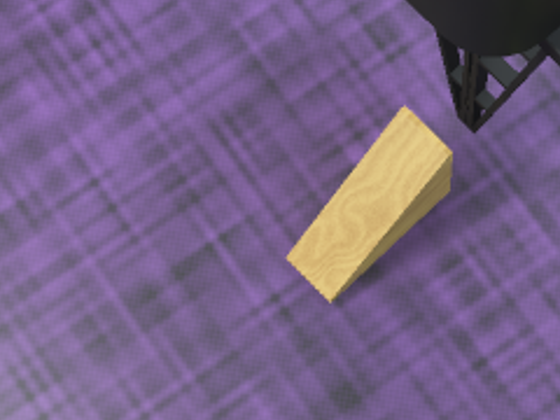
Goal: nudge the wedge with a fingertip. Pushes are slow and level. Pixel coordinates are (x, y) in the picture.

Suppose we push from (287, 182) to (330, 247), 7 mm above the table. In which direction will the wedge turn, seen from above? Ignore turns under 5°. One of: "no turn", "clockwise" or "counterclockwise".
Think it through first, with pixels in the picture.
In the picture, it goes mostly down.
The center of mass is at (384, 197). Projected to the push's height, it's at (385, 203).
The push's line passes left of the center of mass.
Pushing down, left of the center of mass, turns it counterclockwise.
Answer: counterclockwise
